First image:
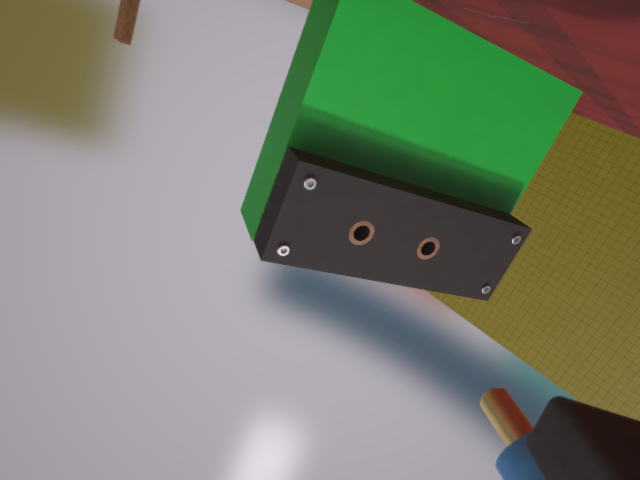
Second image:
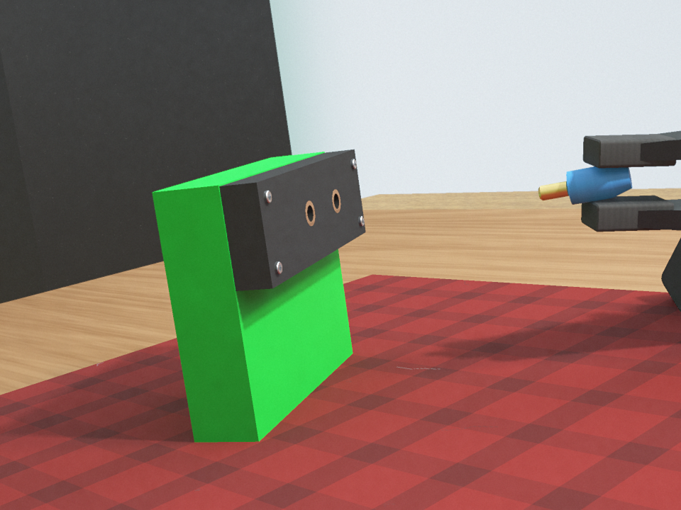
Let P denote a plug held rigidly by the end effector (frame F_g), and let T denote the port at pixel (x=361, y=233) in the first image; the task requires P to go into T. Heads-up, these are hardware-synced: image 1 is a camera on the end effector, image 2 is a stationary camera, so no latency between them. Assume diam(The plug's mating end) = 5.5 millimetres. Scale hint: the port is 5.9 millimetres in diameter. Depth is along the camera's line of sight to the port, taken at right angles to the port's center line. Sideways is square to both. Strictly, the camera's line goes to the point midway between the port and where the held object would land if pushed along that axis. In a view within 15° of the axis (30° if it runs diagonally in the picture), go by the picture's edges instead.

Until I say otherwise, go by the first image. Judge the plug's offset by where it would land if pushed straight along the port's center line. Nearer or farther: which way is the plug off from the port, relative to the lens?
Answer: Nearer
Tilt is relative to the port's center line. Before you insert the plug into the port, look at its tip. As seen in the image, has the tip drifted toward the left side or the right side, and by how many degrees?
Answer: The right side, 4.3 degrees
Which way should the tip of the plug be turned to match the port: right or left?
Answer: Left
